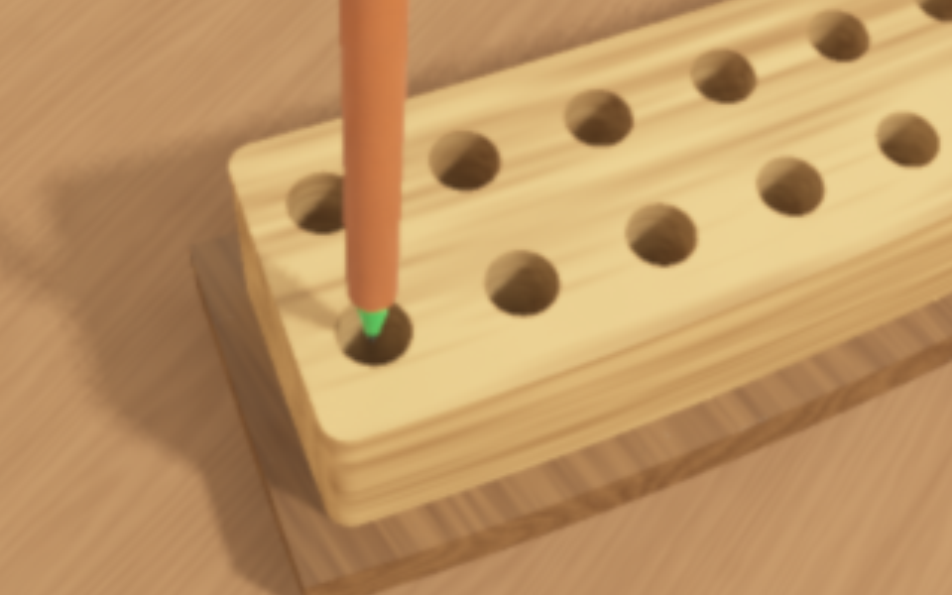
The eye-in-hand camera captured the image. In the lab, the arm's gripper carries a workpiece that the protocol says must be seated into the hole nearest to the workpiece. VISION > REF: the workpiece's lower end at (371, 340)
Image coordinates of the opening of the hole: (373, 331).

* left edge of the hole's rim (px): (334, 331)
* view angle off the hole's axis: 25°
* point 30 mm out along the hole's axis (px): (374, 249)
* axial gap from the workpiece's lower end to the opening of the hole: 1 mm
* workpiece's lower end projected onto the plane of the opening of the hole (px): (371, 343)
